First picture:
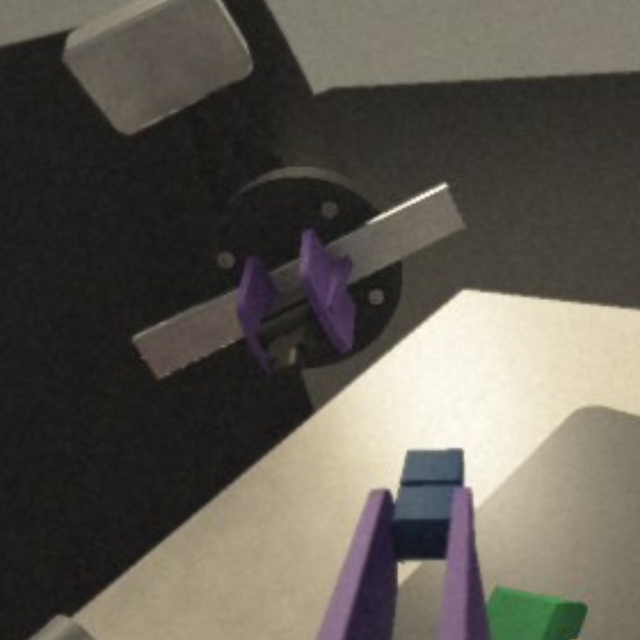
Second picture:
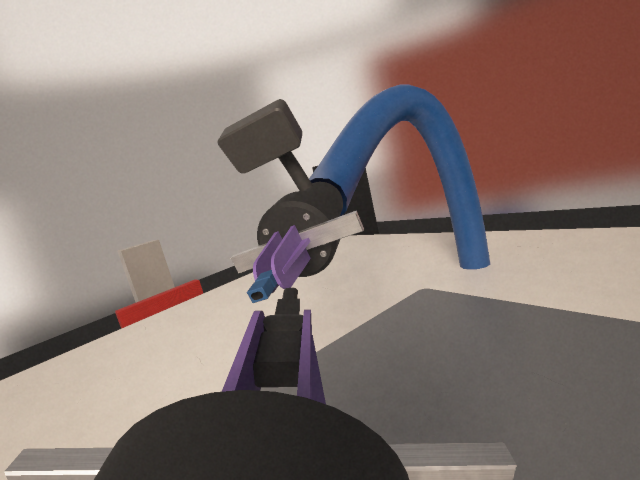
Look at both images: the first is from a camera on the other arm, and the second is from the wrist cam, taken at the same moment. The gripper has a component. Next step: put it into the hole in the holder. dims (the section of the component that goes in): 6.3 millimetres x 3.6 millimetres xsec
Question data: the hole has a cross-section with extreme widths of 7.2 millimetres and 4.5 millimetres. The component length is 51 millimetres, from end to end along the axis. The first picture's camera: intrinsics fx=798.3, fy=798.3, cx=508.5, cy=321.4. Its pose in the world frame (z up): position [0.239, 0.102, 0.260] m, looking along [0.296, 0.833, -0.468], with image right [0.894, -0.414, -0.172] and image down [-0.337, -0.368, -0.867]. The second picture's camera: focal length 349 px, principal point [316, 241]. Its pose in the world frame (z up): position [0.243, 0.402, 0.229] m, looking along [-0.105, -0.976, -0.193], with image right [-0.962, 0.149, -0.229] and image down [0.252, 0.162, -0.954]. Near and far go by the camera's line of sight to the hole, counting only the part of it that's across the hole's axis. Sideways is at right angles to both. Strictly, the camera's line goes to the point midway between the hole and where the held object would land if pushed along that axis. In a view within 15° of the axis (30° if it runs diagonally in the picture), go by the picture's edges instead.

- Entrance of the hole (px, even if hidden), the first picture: [436, 466]
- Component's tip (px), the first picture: [286, 374]
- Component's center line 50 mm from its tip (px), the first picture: [297, 309]
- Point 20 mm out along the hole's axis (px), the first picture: [443, 416]
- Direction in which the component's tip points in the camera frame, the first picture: [0.20, 0.29, -0.94]
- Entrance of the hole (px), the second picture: [257, 295]
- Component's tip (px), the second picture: [290, 291]
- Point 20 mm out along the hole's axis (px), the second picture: [242, 317]
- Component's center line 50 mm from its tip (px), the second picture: [278, 371]
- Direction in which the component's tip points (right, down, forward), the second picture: [0.00, -0.35, 0.94]
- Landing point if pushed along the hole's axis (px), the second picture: [304, 266]
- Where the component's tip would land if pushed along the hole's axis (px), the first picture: [250, 431]

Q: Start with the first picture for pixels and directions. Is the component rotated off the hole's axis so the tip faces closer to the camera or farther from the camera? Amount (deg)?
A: Closer, 7°

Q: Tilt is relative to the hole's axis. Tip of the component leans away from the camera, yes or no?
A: No

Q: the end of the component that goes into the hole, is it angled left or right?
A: right

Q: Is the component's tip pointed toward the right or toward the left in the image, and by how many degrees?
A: Toward the right, 9°

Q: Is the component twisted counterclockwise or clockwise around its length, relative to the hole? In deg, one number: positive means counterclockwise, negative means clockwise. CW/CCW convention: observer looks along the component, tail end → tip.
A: -23
